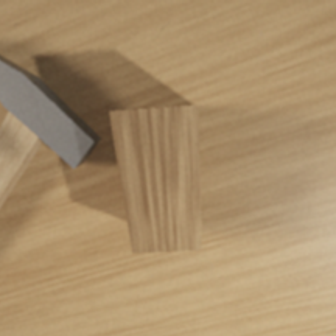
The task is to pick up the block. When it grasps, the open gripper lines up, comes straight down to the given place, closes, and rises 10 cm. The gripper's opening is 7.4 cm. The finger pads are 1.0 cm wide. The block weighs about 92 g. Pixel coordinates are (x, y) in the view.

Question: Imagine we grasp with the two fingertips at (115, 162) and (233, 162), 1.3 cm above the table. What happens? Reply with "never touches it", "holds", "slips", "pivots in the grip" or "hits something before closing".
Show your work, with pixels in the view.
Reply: Way in: clear.
The fingers overlap it by 3.5 cm from their tips.
Width at the pads: 4.2 cm
Once gripped, the pads press on it head-on.
Weight: about 92 g
Center of mass: (163, 179), 0.8 cm horizontally from the middle of where it's gripped
The pads can hold that.
Answer: holds
